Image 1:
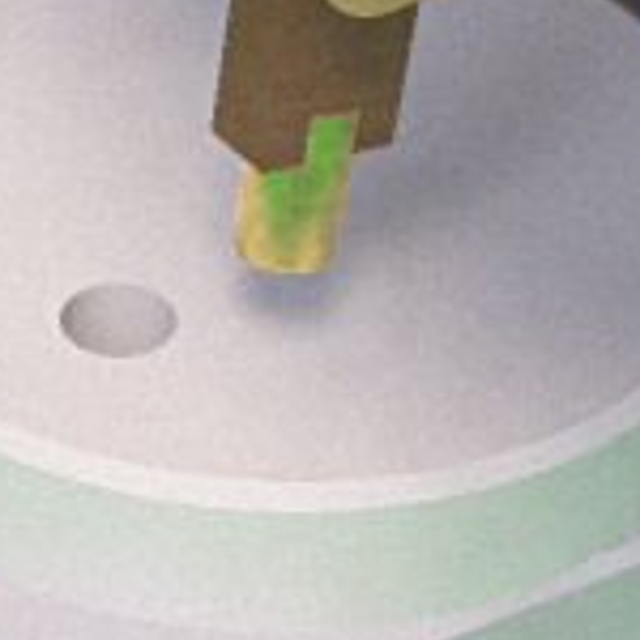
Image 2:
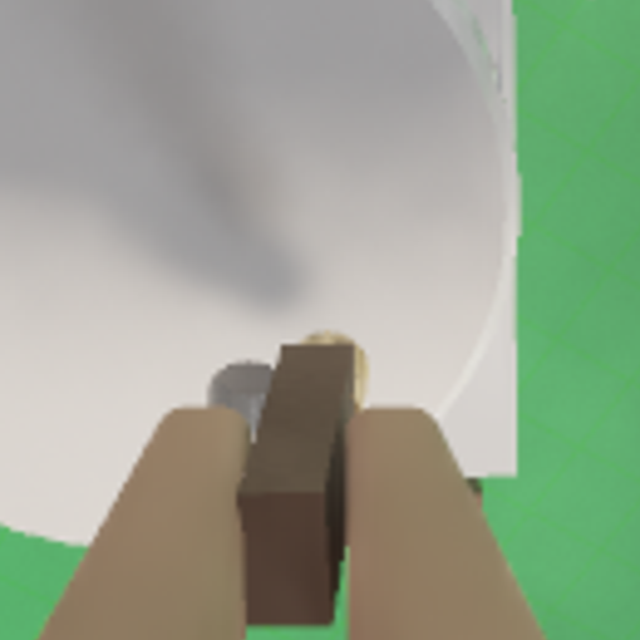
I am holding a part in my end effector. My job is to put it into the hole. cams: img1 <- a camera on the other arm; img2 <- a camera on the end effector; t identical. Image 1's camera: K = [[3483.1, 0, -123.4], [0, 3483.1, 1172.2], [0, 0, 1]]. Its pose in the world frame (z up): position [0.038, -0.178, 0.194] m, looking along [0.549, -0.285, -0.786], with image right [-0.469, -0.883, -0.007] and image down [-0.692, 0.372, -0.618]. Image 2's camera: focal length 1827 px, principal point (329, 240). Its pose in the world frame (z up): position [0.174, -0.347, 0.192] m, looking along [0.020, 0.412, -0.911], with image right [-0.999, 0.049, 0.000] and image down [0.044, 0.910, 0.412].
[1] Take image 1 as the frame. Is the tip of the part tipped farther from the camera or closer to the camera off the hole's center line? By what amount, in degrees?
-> Closer, 8 degrees

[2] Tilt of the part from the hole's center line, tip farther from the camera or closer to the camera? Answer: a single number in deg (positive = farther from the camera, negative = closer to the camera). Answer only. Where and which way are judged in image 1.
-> -8

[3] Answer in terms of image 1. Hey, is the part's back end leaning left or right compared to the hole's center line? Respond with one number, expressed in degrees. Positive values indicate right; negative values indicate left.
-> 4

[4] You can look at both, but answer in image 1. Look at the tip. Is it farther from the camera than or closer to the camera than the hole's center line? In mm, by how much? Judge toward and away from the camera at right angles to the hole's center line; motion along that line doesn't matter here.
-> Closer, 2 mm

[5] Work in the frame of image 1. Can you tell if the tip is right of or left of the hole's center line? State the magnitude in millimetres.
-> Right, 10 mm
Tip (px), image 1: (283, 246)
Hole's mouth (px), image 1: (118, 320)
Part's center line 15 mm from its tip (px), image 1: (323, 7)
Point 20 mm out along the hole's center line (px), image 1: (134, 36)
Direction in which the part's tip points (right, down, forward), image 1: [-0.07, 0.71, 0.70]
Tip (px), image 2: (329, 367)
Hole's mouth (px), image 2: (249, 398)
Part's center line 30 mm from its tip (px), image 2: (290, 539)
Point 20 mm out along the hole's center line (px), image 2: (238, 531)
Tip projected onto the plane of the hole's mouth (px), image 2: (329, 323)
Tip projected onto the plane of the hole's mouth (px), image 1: (272, 351)
